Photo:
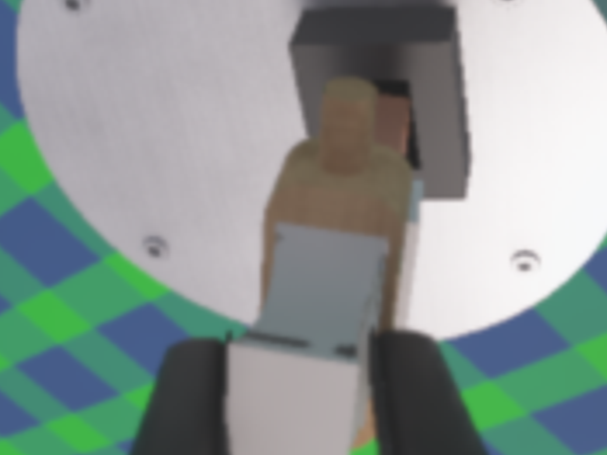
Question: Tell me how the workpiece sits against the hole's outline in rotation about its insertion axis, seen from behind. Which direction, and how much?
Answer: Clockwise, 11 degrees

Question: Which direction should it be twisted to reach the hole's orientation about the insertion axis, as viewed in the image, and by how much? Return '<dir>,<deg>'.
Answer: counterclockwise,11

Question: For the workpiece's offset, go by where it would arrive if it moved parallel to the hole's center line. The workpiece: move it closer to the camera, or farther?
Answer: Farther

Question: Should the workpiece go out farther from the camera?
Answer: Yes

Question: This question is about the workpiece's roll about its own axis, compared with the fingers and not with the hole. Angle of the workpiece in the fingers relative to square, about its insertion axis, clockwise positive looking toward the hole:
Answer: +5°

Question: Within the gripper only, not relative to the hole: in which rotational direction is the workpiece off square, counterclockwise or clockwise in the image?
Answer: Clockwise

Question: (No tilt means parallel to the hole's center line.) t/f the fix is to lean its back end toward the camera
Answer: false

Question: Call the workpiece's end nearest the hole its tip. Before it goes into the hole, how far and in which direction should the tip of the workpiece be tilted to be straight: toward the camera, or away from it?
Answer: 10° toward the camera

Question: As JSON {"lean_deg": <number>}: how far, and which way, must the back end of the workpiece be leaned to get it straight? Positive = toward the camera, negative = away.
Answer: {"lean_deg": -10}
